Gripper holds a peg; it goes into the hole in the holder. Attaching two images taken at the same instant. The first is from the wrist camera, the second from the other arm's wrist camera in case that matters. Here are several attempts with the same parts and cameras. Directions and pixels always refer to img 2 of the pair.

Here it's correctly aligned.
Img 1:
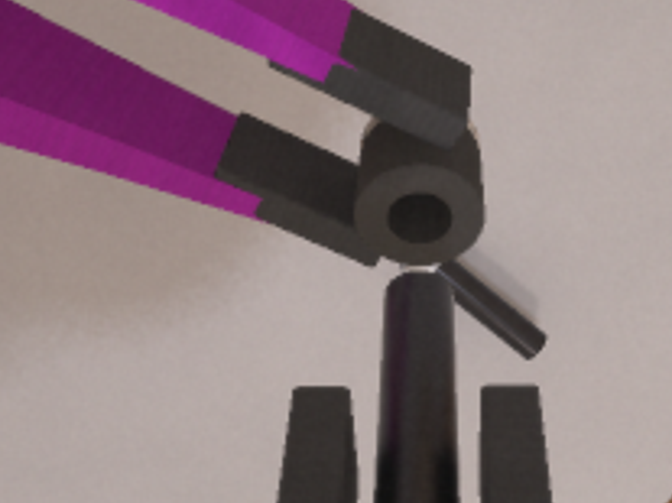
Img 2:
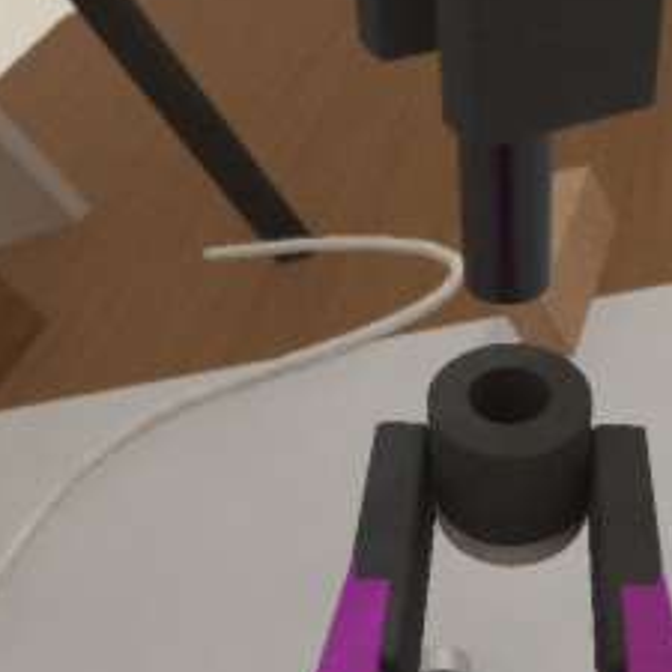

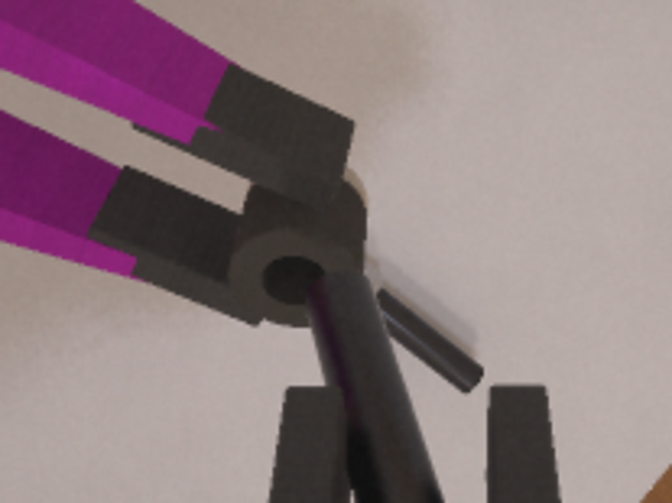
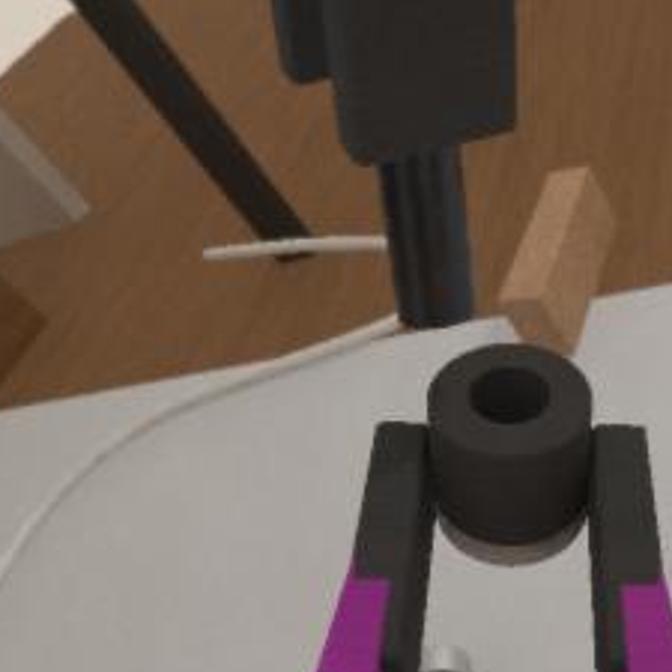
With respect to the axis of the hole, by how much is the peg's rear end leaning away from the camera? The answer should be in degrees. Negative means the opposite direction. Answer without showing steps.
16

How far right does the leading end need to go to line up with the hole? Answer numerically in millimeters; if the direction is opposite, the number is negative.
9.4

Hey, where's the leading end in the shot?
[438, 313]

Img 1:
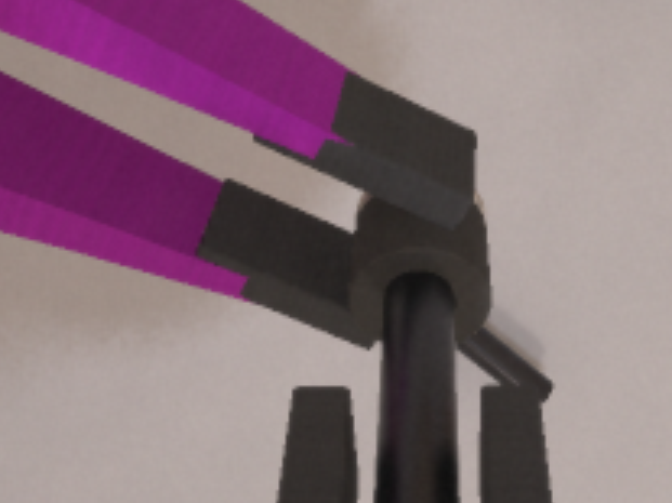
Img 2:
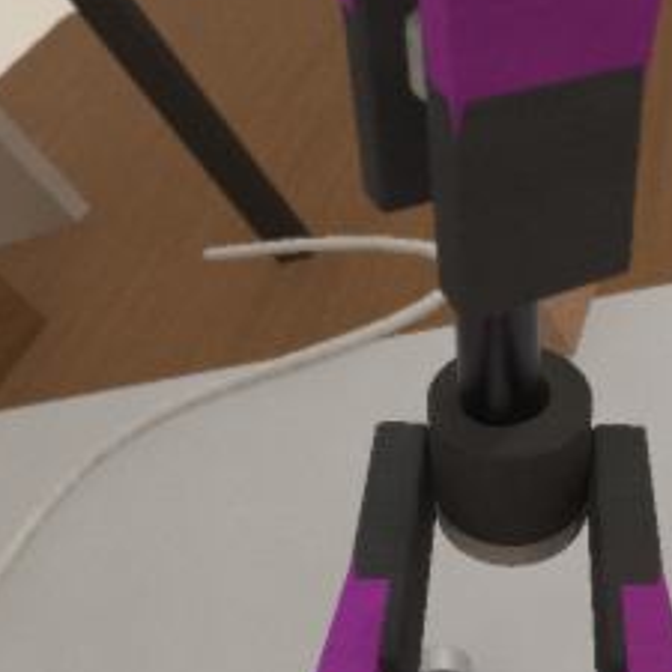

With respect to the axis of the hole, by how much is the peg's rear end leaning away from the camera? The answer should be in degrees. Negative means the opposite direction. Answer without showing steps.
0

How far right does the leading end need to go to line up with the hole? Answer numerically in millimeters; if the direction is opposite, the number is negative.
1.4

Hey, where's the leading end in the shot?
[499, 398]

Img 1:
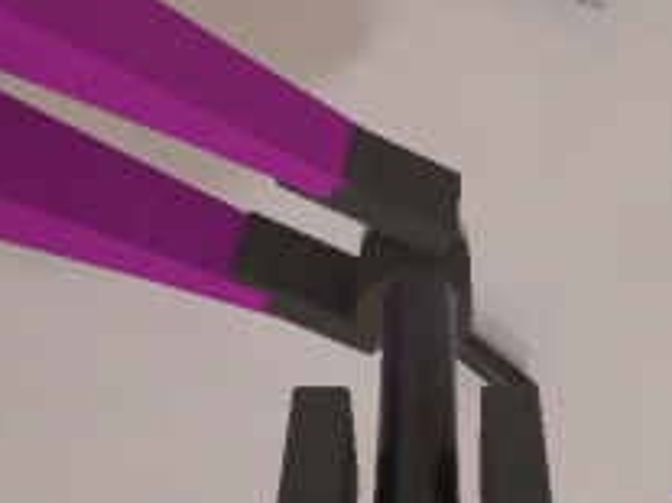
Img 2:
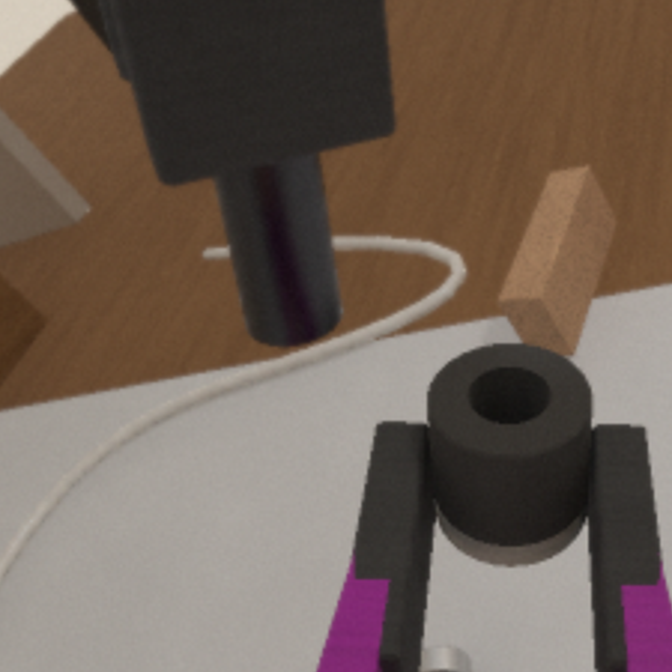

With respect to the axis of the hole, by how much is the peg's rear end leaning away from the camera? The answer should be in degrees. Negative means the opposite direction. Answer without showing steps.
0

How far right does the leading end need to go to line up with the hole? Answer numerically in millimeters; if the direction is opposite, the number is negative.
26.2

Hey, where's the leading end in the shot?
[294, 316]

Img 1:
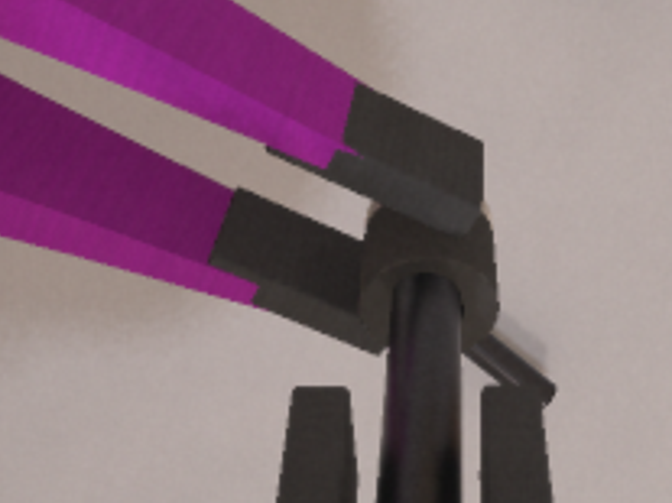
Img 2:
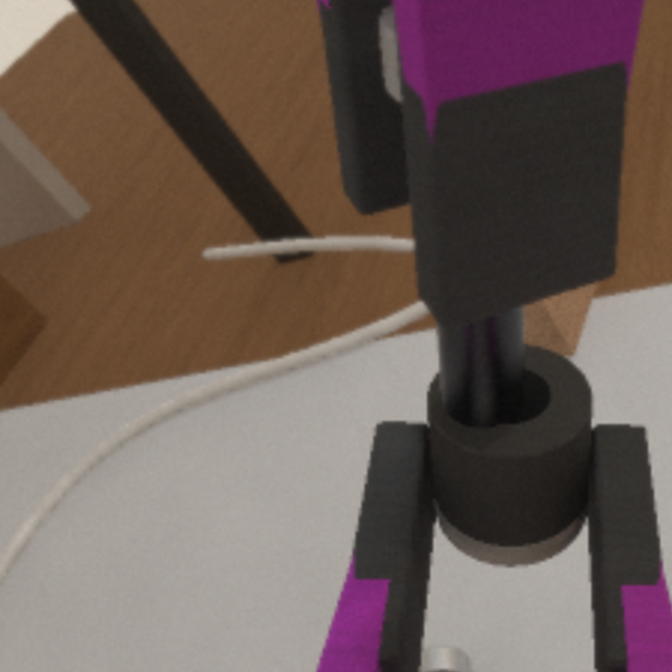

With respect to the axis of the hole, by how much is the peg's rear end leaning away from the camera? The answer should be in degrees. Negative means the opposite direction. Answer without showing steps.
-2

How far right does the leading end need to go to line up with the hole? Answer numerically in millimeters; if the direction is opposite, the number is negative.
3.6

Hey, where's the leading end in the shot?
[483, 397]

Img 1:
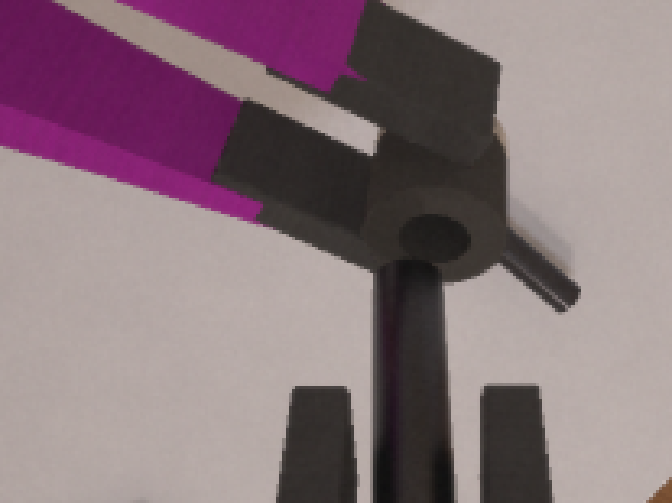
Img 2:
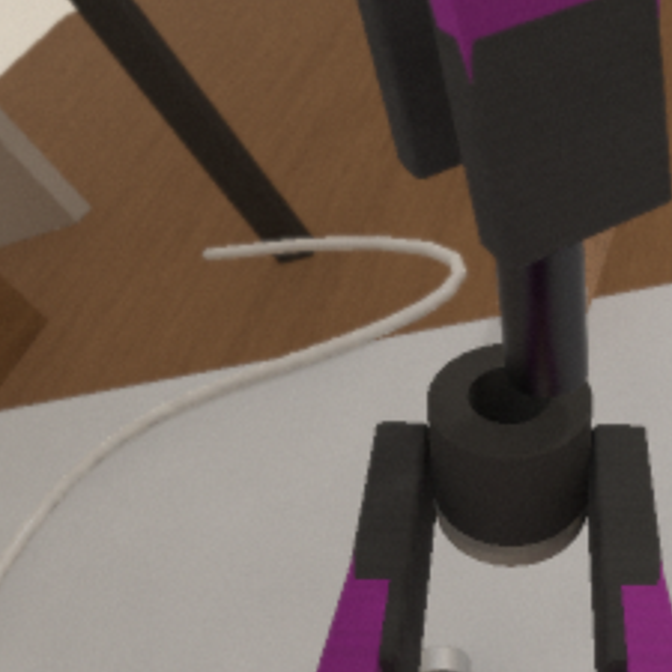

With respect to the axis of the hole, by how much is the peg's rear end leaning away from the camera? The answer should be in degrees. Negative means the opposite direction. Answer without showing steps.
5

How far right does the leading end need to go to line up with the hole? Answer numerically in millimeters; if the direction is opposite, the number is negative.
-5.1

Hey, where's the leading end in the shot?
[547, 371]
